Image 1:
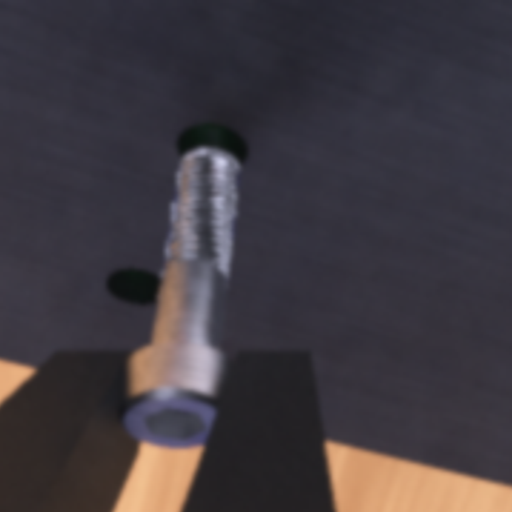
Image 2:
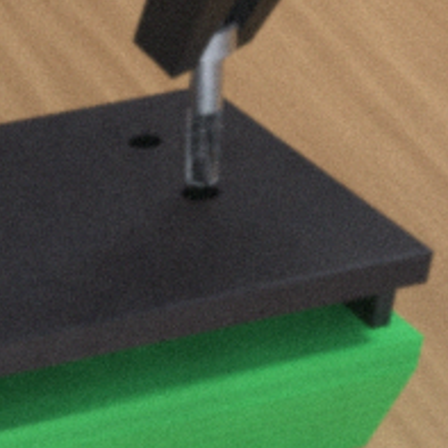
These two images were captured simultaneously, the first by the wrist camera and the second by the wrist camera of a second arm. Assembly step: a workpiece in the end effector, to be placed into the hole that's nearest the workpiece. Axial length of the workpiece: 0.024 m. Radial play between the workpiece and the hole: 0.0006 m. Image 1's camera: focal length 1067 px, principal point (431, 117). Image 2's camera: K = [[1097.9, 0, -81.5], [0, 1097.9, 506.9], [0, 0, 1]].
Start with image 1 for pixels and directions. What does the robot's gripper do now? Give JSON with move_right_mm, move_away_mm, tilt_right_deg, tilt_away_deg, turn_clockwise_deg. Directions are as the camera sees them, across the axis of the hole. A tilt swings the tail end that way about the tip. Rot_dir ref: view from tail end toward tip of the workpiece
{"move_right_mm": -0.1, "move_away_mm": 0.2, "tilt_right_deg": -3, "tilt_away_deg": 1, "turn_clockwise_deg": 0}
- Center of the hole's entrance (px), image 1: (212, 148)
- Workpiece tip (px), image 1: (210, 167)
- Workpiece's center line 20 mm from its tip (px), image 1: (182, 376)
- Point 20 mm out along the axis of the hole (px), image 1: (172, 350)
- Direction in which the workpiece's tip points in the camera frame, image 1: [-0.05, -0.70, 0.71]
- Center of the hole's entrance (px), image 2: (200, 192)
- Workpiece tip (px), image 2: (201, 179)
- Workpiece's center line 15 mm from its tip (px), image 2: (206, 83)
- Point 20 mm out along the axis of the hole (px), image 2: (210, 62)
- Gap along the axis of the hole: 0.2 cm
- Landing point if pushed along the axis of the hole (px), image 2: (200, 193)
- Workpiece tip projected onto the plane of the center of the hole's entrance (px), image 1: (214, 147)
